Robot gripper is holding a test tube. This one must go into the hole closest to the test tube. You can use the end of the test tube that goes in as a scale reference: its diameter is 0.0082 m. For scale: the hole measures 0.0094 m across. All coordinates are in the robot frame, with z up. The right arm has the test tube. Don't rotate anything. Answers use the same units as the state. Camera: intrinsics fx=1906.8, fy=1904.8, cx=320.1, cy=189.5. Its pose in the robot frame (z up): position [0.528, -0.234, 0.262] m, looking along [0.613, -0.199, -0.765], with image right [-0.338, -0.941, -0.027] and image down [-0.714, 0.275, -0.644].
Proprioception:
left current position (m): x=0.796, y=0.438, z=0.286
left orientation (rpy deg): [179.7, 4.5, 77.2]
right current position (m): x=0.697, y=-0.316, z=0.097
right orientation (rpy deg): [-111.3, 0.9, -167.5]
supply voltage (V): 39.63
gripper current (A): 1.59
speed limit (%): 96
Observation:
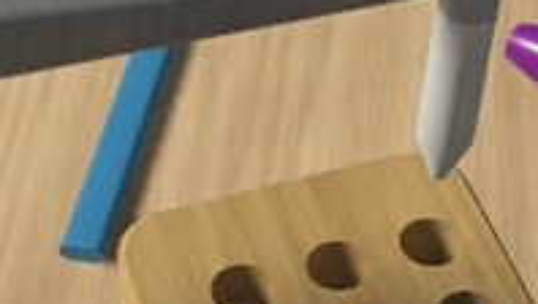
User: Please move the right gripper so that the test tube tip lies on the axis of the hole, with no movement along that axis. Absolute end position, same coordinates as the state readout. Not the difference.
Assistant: x=0.696, y=-0.316, z=0.097
